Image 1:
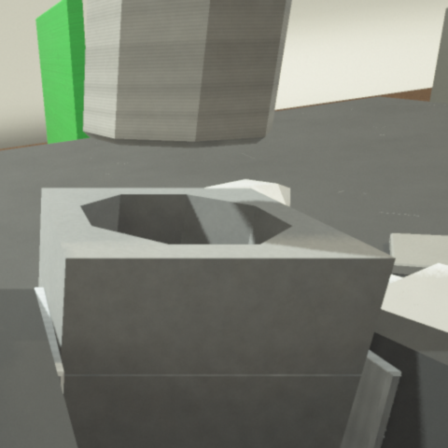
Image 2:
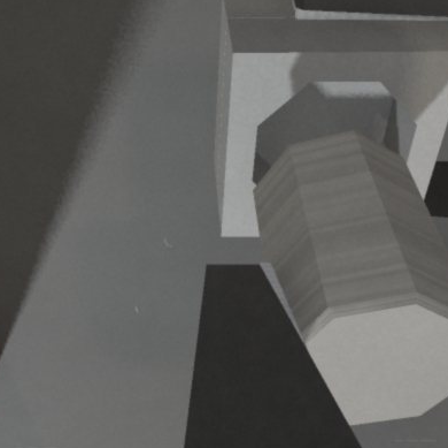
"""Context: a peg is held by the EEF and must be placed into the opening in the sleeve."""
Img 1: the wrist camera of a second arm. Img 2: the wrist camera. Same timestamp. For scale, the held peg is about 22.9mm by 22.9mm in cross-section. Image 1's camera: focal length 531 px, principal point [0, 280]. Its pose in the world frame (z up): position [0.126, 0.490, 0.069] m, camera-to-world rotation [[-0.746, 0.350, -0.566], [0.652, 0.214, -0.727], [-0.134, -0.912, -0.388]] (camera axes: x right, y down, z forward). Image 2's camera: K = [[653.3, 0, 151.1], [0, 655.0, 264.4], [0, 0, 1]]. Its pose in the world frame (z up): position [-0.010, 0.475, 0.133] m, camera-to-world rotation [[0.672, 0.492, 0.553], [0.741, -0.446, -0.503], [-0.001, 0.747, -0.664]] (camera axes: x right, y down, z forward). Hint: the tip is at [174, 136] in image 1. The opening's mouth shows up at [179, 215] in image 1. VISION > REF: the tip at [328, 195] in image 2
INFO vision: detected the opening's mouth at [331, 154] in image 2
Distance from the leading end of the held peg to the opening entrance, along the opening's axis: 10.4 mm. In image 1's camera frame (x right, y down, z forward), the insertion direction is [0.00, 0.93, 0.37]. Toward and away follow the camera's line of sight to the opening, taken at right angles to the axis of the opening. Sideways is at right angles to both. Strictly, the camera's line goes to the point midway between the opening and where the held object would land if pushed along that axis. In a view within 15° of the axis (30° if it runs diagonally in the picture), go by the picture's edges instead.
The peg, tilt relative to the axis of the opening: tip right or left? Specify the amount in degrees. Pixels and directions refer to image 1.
right, 2 degrees

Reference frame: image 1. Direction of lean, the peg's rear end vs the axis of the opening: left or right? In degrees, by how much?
left, 2 degrees

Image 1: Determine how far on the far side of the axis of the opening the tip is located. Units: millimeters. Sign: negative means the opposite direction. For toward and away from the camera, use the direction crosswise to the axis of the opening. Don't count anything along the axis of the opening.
1.7

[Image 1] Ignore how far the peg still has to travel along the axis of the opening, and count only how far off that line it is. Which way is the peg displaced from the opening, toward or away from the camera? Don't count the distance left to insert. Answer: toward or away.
away
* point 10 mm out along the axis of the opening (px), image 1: [188, 141]
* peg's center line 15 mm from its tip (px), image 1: [186, 13]
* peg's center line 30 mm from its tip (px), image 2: [370, 336]
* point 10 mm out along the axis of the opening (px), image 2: [343, 187]
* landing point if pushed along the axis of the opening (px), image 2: [317, 160]
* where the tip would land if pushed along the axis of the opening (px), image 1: [165, 211]
